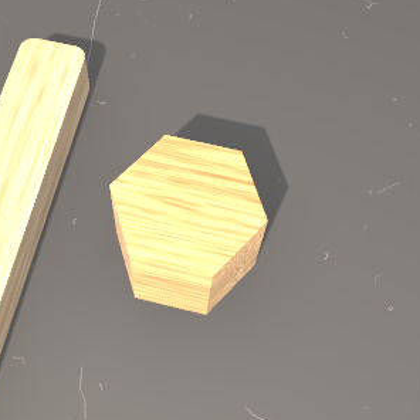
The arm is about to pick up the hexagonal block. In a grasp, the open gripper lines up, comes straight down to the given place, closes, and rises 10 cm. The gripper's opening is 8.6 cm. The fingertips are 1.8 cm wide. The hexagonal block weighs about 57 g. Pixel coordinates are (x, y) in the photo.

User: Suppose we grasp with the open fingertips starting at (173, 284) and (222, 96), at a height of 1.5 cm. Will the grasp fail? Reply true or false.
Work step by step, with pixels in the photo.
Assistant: Way in: a finger hits the hexagonal block at (197, 262).
Answer: true
